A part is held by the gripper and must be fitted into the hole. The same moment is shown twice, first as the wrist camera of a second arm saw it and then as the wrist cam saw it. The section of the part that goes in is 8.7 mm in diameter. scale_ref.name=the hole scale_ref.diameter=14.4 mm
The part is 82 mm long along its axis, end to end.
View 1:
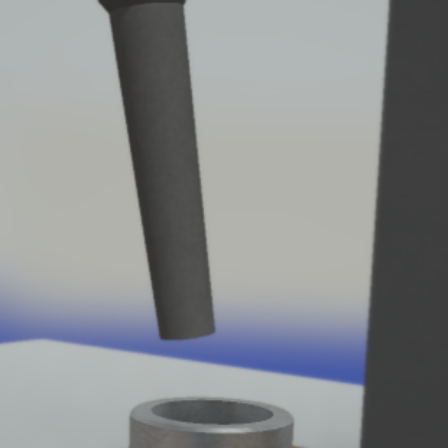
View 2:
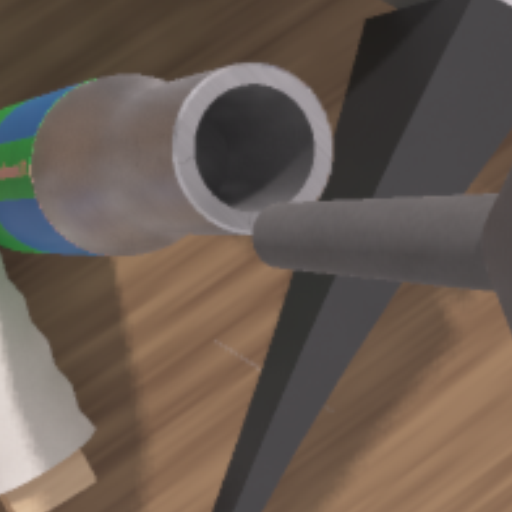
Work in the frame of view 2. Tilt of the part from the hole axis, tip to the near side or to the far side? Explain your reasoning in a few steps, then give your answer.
If it were straight, the part would be seen about 23° from end-on
It's seen about 32° from end-on
Its rear end leans 32 - 23 = 9° to the far side, so its tip points to the near side
So: near side
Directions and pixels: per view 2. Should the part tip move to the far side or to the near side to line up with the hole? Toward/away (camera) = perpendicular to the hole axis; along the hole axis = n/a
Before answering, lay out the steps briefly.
View 2: tip at (280, 235), hole at (254, 148)
View 1: tip at (187, 334), hole at (212, 411)
Let g be the gap along the axis, d the offset away from view 2's camera, and s the offset downward in view 2
s ≈ 9.6 mm
In view 2 it looks 1.5 mm out along the axis: 0.38 g + 0.92 d - 0.06 s = 1.5
In view 1 it looks 9.4 mm out along the axis: 0.98 g - 0.09 d + 0.18 s = 9.4
Solving: g = 7.7 mm, d = -0.9 mm
So: far side
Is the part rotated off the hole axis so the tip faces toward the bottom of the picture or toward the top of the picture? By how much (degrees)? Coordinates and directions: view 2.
2° up
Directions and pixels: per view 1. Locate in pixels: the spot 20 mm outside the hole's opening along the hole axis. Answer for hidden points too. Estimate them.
(219, 238)
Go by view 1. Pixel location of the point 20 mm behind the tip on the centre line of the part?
(166, 171)
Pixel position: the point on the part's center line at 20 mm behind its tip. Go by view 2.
(393, 239)
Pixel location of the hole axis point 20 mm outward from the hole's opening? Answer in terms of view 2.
(330, 138)
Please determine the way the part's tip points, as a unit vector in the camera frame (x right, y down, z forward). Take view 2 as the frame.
[-0.39, -0.02, 0.92]
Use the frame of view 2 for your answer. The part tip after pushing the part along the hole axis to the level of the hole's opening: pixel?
(252, 235)
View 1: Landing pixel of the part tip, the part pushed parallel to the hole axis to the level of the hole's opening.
(185, 396)
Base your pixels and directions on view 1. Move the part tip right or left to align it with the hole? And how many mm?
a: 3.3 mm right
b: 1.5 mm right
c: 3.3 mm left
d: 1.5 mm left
a
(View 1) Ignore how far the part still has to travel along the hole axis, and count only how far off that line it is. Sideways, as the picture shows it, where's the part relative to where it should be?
Too far left
